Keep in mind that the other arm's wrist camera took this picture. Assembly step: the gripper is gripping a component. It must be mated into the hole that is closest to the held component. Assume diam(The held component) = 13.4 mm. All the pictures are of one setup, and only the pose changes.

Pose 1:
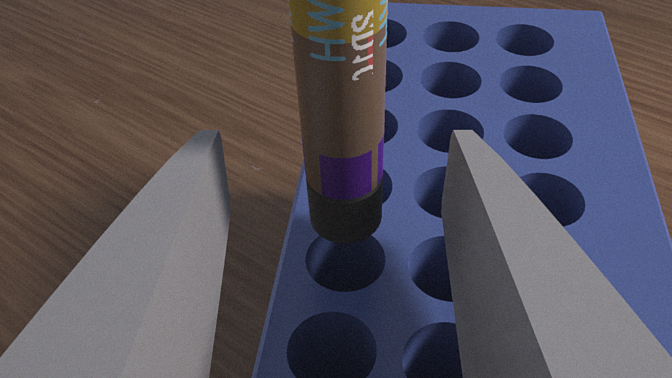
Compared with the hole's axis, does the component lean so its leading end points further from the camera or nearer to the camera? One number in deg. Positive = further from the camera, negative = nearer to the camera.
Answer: 1
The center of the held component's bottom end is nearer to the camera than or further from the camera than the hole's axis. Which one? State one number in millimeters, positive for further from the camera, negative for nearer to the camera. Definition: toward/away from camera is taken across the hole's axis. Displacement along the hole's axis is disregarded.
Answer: 4.2
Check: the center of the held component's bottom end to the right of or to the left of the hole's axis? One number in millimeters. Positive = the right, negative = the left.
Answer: 0.3
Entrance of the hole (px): [345, 258]
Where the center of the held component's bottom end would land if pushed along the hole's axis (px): [346, 241]

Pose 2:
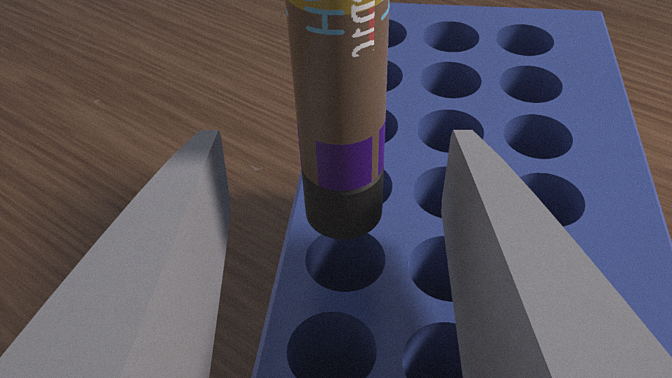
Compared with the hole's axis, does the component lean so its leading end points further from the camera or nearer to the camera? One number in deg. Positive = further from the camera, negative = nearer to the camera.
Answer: 0
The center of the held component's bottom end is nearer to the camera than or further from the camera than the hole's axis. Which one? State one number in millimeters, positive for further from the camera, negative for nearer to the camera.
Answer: 0.0
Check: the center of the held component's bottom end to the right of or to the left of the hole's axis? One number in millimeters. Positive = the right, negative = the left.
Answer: 0.0
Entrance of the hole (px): [345, 258]
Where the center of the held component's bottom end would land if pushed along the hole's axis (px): [345, 258]

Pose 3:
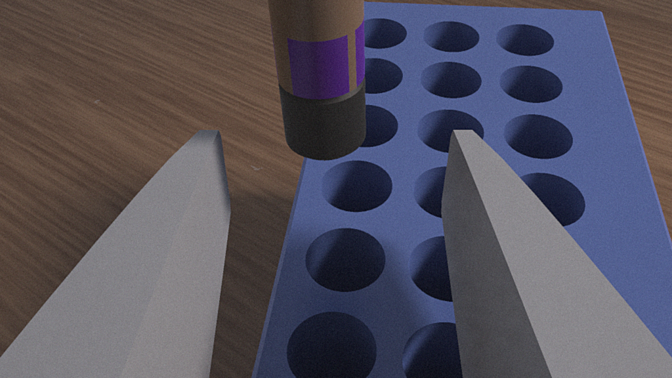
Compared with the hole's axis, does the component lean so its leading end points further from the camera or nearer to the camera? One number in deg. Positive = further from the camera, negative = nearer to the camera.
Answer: -2
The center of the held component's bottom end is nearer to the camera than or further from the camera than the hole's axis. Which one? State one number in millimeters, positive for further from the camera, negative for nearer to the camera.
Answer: 5.7
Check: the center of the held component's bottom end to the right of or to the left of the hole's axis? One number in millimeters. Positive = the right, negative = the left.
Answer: -2.5
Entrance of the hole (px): [345, 258]
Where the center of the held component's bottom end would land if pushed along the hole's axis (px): [331, 236]
